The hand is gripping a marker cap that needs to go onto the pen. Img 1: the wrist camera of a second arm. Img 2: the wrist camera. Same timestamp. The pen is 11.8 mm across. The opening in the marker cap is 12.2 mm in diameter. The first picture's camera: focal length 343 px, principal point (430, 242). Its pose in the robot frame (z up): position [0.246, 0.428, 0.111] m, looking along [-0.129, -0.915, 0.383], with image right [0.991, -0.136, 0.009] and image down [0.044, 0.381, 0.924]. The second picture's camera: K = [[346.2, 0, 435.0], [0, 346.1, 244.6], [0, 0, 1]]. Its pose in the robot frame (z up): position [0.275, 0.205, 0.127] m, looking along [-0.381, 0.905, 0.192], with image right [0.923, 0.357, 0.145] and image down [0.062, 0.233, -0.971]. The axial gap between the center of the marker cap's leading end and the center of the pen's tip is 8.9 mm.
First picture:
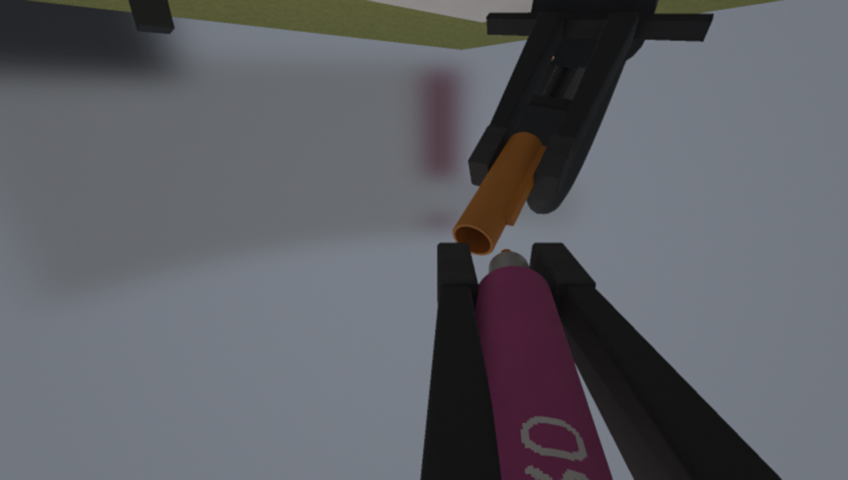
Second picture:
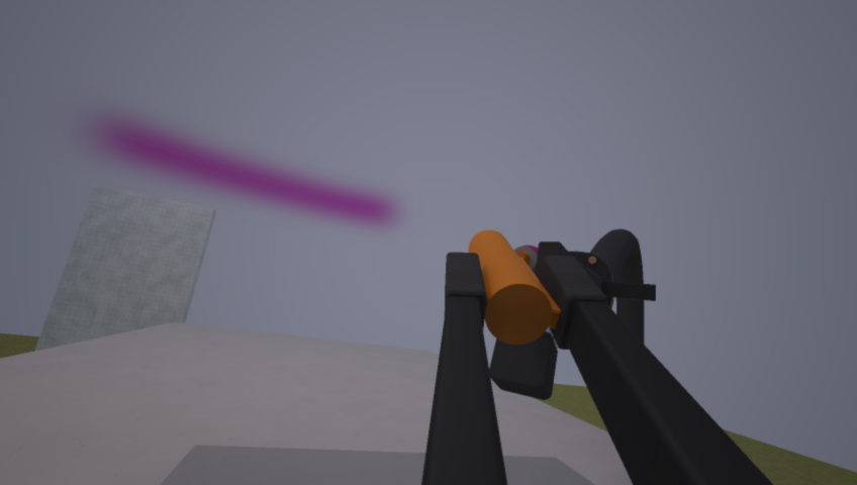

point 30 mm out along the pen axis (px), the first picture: (501, 218)
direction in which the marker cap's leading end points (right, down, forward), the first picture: [-0.47, 0.71, -0.53]

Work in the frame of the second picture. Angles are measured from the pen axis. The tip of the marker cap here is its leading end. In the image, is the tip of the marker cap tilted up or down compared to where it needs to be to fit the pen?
up

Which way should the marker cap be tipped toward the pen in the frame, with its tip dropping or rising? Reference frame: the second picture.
dropping
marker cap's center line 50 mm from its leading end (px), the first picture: (522, 152)
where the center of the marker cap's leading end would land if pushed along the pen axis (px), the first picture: (471, 252)

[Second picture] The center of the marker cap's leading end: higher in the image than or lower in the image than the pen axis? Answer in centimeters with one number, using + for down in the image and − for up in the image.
-0.15

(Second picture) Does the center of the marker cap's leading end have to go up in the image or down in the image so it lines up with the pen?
down
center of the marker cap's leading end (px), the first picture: (472, 240)

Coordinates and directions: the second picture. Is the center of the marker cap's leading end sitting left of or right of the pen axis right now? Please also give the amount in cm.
left, 1.00 cm

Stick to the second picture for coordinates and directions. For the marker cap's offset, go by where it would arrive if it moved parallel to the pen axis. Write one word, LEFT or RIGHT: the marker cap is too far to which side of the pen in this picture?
LEFT
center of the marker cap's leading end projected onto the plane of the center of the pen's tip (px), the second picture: (493, 253)
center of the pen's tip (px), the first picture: (506, 254)
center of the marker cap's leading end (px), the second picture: (488, 249)
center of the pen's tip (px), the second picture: (519, 255)

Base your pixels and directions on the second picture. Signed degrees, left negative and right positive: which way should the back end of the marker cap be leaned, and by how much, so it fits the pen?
-17°
